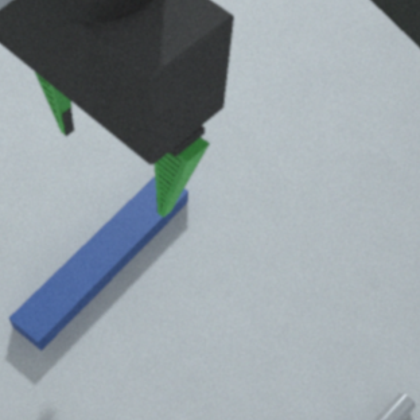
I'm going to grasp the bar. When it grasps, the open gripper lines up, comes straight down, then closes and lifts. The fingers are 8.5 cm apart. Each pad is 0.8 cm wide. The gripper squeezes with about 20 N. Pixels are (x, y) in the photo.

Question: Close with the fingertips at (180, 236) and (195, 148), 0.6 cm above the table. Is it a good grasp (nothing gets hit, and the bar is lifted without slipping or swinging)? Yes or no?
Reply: No
